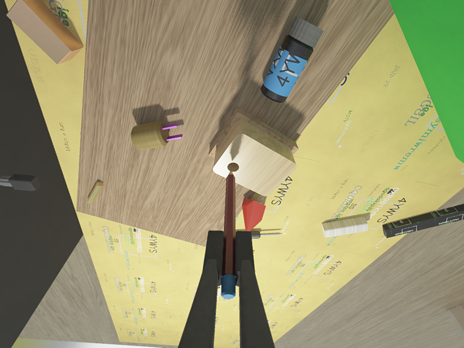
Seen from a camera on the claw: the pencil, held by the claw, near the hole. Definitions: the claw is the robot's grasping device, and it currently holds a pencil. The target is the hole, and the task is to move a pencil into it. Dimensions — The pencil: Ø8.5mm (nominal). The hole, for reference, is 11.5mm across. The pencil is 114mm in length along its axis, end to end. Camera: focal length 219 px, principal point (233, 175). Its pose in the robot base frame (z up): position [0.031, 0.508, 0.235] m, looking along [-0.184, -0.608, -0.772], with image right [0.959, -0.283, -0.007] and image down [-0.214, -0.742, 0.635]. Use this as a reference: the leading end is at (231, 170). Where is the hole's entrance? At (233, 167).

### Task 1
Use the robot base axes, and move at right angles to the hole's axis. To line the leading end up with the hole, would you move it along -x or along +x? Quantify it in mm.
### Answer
+x, 1.3 mm
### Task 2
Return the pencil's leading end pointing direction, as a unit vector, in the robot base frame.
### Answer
[-0.01, 0.00, -1.00]
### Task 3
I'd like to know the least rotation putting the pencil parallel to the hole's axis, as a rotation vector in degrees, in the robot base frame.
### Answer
[0, 0, 0]
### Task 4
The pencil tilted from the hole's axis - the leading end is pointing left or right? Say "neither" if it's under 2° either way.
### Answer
neither
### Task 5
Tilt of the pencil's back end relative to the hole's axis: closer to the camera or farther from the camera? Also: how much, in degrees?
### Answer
0°
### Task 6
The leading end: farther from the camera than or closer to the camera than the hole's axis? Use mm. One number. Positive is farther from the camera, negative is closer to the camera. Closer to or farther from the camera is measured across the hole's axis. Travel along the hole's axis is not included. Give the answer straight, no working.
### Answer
-2.0
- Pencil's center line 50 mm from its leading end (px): (230, 209)
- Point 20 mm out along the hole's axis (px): (232, 180)
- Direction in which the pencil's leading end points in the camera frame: [0.00, -0.63, 0.78]
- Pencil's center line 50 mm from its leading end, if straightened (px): (229, 210)
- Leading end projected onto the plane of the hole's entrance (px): (231, 165)
